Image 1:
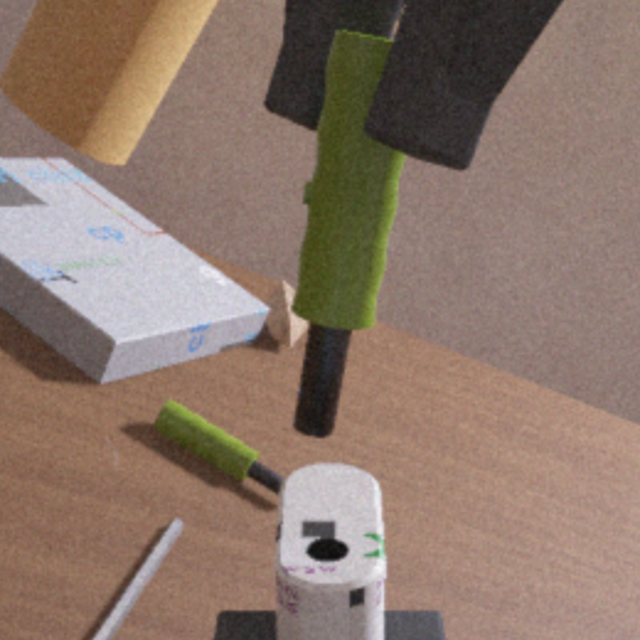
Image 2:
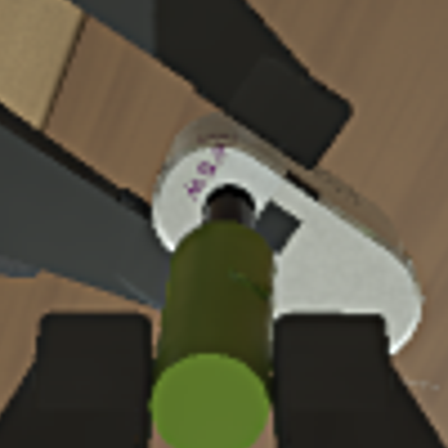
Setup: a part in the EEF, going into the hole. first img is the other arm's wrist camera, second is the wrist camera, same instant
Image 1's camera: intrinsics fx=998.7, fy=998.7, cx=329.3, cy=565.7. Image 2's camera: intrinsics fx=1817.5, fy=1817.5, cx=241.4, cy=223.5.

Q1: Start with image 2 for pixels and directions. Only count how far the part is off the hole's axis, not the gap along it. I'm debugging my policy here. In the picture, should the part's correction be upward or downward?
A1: Downward
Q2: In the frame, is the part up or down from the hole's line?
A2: It's up from the line in the frame.
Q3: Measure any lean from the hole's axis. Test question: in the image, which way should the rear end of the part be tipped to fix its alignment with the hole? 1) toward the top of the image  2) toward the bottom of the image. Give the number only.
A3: 1
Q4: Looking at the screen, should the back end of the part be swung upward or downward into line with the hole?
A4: upward
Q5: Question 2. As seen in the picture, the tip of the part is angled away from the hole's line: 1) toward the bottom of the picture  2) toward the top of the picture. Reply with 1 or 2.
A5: 2
